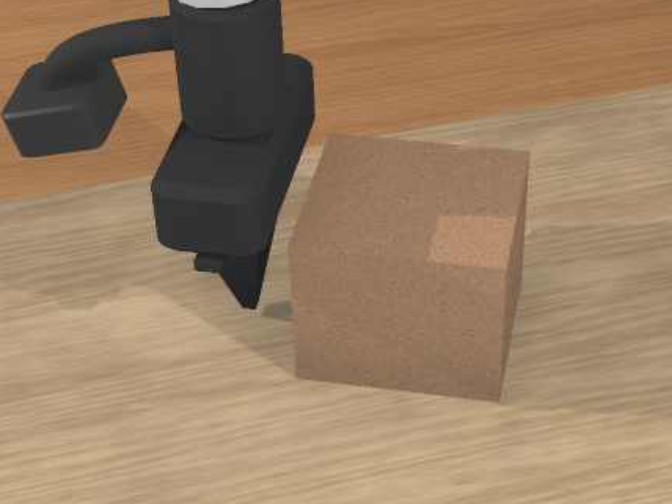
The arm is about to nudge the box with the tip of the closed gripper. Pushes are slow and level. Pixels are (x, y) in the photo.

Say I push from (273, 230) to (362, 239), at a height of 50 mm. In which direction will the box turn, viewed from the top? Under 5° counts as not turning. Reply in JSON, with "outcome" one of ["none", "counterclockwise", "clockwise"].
{"outcome": "none"}

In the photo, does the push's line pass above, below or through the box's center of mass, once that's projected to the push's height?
Through it

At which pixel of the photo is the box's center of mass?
(412, 265)

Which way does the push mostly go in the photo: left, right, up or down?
right
